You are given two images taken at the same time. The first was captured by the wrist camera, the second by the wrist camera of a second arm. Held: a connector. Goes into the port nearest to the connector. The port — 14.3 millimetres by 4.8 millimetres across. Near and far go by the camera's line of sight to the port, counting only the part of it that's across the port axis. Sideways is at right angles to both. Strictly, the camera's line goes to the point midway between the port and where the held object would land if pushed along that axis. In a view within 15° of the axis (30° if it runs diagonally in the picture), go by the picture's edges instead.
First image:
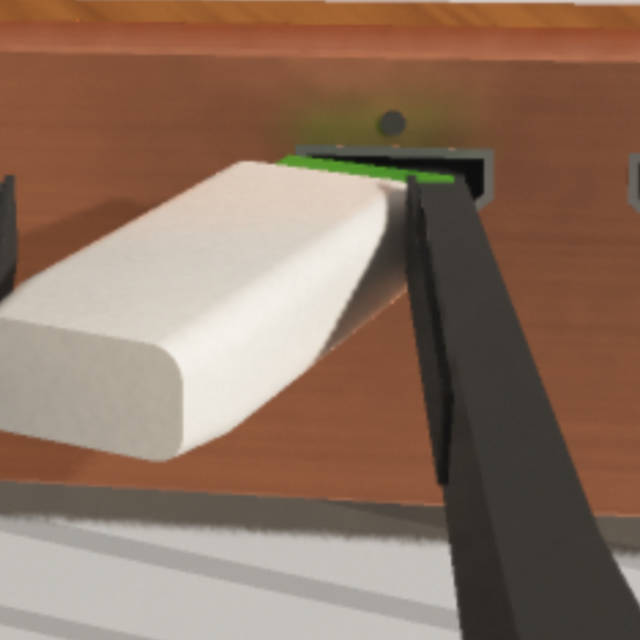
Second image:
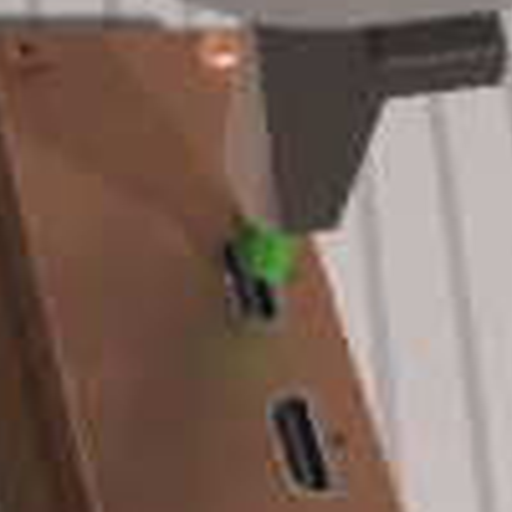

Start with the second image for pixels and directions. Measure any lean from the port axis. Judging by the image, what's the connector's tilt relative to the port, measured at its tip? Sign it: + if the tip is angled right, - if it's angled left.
8°
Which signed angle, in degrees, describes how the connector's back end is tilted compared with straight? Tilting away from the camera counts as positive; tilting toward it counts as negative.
+13°
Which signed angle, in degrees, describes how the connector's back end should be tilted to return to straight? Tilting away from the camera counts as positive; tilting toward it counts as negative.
-13°
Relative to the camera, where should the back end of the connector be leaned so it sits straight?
Toward the camera
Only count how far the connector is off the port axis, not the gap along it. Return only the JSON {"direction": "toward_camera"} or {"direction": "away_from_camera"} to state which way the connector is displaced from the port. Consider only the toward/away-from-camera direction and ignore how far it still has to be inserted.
{"direction": "away_from_camera"}
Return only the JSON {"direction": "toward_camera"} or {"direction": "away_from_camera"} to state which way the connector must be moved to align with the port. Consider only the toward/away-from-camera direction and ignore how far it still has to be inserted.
{"direction": "toward_camera"}
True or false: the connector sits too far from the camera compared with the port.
True
